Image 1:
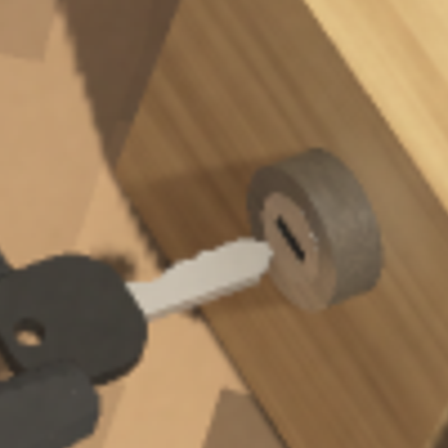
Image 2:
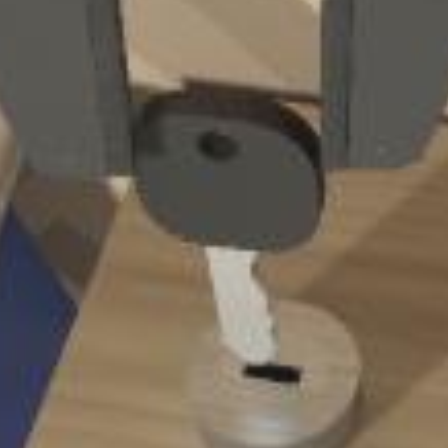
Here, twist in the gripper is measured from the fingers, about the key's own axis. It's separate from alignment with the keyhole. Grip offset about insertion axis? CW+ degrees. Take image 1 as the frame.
+13°

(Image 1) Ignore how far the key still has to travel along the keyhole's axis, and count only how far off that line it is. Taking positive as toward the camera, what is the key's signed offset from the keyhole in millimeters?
+1.3 mm
